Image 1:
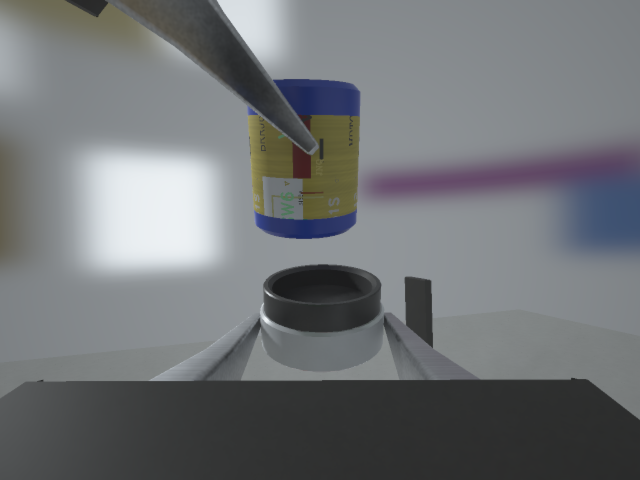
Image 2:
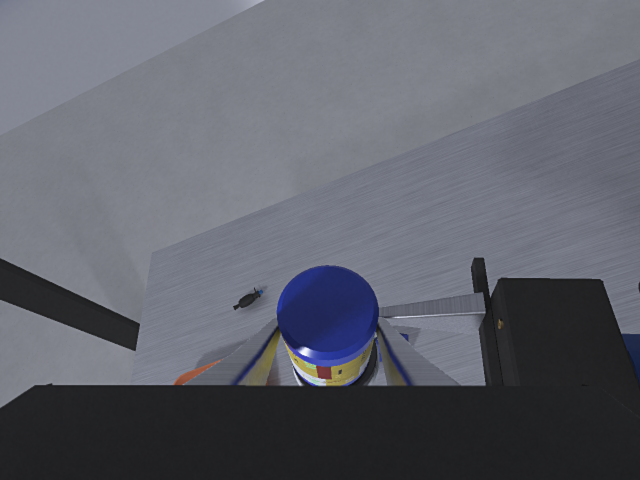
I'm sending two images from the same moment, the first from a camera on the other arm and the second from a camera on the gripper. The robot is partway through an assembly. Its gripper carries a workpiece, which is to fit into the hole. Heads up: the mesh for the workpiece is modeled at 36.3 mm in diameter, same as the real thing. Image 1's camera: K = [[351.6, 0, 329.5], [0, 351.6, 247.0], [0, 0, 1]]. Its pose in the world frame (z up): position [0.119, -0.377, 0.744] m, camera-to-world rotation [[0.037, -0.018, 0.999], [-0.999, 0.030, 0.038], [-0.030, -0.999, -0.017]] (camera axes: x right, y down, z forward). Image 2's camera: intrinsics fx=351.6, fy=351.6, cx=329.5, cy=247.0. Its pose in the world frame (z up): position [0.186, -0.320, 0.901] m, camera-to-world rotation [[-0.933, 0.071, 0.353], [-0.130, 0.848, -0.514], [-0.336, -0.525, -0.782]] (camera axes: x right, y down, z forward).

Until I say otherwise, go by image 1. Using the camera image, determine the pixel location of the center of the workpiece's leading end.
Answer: (306, 225)
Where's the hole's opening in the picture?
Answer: (322, 281)
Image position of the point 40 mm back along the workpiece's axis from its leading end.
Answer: (304, 106)
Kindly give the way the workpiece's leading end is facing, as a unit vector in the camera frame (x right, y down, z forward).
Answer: [-0.01, 0.94, 0.33]
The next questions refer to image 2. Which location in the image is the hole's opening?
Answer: (333, 351)
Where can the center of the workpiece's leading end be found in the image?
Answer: (330, 348)
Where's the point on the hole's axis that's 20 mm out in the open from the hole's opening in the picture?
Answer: (329, 338)
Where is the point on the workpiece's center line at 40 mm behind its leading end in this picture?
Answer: (327, 313)
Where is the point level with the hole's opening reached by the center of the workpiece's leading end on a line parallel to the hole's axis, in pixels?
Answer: (334, 362)
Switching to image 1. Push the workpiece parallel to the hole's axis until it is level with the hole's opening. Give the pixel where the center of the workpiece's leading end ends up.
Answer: (307, 282)
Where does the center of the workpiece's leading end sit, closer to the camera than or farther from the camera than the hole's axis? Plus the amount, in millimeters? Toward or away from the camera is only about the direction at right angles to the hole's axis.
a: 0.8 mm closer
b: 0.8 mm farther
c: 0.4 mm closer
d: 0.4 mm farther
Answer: a
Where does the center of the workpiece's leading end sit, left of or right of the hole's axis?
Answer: left
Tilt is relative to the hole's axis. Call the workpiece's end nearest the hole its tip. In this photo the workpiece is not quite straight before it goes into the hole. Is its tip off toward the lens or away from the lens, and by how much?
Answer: Away from the lens, 5°
